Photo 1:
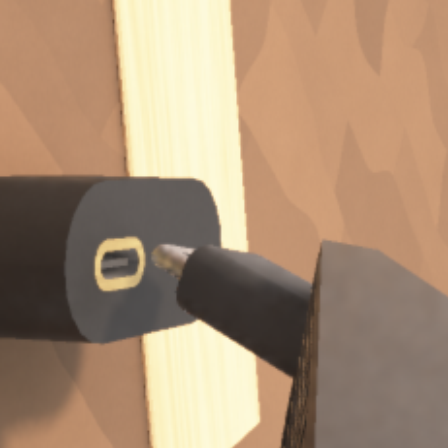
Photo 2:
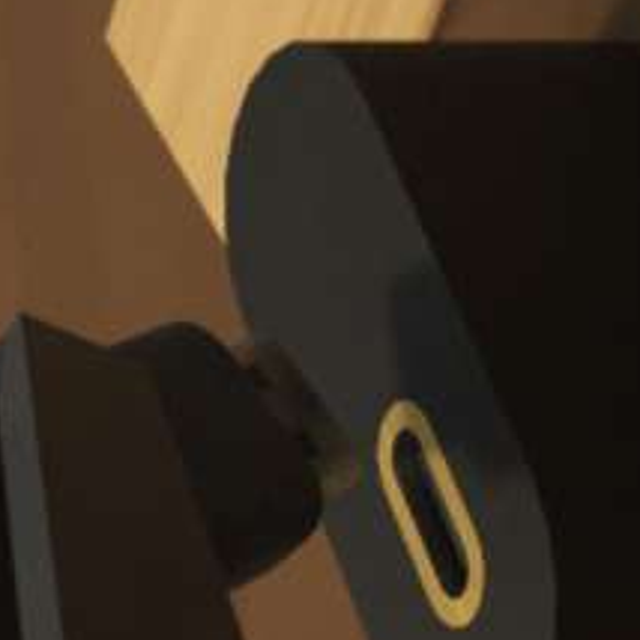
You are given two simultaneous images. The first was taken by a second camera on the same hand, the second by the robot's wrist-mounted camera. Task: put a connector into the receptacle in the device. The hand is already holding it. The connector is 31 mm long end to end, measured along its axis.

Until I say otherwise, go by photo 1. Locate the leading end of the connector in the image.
(180,257)

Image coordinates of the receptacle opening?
(120,263)

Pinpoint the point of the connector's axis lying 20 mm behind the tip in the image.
(296,325)

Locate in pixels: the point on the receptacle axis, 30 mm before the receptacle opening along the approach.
(392,274)

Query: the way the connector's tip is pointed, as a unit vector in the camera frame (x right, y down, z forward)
[-0.64, -0.28, 0.72]

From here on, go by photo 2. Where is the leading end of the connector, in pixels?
(302,409)

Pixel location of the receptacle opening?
(430,512)

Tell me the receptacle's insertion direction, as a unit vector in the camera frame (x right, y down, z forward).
[0.92, -0.01, 0.40]

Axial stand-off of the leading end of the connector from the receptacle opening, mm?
4.1 mm

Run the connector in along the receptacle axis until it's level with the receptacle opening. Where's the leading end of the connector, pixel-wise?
(380,405)

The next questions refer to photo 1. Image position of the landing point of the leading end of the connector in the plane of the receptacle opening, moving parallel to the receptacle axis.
(146,256)

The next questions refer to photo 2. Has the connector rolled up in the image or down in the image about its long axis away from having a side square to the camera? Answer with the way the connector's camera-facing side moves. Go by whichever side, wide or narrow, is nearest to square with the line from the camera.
Up

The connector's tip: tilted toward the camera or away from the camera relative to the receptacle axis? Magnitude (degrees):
Away, 30 deg

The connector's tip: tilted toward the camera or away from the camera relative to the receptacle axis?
Away

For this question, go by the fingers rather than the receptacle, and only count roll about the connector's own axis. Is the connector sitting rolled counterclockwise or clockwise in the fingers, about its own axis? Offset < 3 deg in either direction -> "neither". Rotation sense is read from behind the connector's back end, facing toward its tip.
Clockwise

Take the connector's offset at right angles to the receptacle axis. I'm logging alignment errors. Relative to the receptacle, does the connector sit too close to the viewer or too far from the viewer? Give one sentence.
It sits too far from the viewer.

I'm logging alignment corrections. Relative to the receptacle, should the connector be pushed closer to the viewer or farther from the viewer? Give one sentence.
It should be pushed closer to the viewer.

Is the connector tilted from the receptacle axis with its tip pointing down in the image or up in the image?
Up

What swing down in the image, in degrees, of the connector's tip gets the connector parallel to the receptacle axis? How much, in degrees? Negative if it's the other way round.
+12

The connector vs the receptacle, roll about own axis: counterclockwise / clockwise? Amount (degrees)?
Clockwise, 6 deg

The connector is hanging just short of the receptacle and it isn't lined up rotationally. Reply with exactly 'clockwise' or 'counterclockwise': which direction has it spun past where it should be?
clockwise
